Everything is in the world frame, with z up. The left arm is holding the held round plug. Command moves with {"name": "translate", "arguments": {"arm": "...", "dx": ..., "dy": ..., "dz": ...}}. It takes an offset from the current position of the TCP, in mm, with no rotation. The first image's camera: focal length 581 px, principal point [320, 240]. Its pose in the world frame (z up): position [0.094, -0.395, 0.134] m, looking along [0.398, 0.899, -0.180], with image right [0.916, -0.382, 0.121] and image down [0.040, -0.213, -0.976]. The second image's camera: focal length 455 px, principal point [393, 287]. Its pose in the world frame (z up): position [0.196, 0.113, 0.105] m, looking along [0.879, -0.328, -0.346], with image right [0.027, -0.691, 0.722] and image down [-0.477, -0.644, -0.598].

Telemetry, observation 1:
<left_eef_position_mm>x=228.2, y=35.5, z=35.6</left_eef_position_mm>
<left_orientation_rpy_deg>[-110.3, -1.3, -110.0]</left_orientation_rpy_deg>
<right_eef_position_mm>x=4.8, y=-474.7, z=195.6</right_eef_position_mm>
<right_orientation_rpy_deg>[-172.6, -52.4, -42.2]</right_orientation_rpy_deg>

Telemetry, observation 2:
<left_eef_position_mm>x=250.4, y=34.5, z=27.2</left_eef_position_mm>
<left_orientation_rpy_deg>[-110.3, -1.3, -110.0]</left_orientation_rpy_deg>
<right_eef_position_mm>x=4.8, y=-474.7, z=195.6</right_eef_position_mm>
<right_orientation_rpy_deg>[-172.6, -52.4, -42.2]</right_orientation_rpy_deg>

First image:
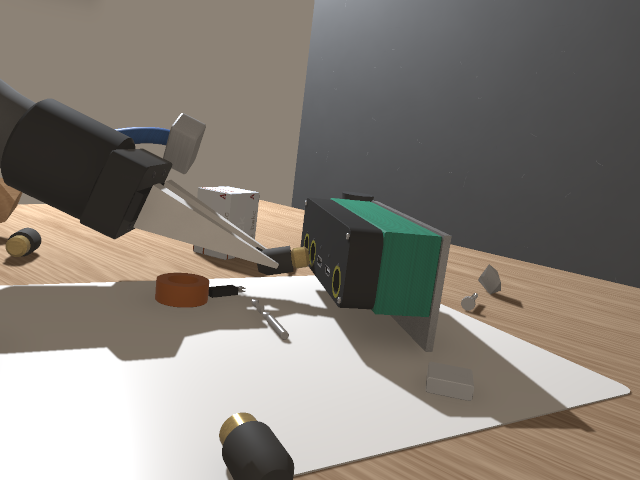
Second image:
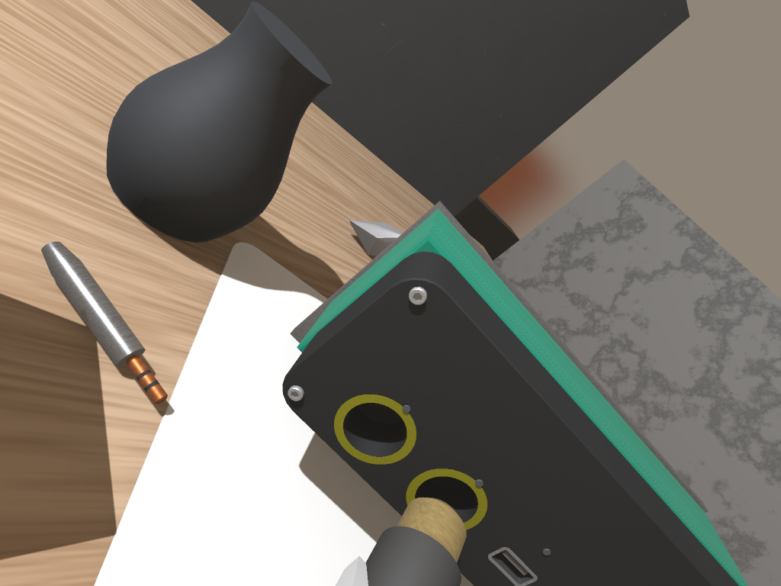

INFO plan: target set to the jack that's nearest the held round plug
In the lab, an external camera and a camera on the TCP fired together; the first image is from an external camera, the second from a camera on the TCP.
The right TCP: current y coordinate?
-474.7 mm
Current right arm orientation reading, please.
[-172.6, -52.4, -42.2]
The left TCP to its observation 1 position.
{"name": "translate", "arguments": {"arm": "left", "dx": -22.2, "dy": 1.0, "dz": 8.4}}
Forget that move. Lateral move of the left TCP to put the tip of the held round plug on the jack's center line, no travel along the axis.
{"name": "translate", "arguments": {"arm": "left", "dx": 0.1, "dy": 0.5, "dz": 2.8}}
